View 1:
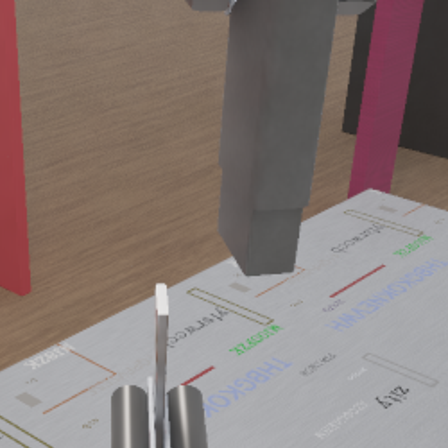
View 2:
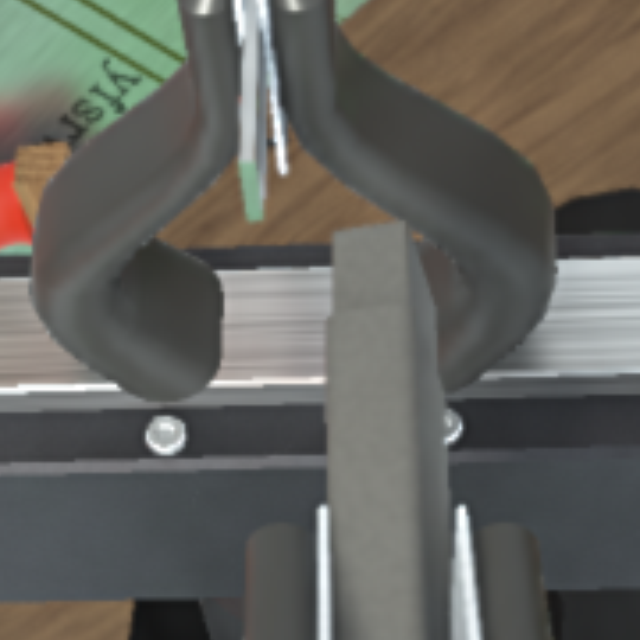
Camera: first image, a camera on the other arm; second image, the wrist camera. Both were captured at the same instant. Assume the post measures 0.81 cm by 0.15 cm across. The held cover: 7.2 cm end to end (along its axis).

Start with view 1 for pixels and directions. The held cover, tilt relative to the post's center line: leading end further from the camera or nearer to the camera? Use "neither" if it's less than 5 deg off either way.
neither
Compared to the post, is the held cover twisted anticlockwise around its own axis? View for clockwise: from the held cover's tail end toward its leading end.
yes
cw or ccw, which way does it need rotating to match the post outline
cw
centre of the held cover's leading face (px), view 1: (254, 251)
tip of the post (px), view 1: (161, 299)
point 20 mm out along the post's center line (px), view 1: (167, 156)
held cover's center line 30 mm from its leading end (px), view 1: (281, 3)
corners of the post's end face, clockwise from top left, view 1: (155, 284), (166, 284), (168, 314), (157, 314)
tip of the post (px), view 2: (251, 192)
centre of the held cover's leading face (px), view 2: (385, 270)
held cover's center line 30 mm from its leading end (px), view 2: (392, 578)
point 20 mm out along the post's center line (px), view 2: (246, 383)
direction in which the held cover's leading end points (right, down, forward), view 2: [0.00, -0.89, 0.45]
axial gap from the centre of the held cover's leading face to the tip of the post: 7.9 mm
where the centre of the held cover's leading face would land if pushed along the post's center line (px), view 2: (384, 197)
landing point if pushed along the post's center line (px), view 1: (248, 304)
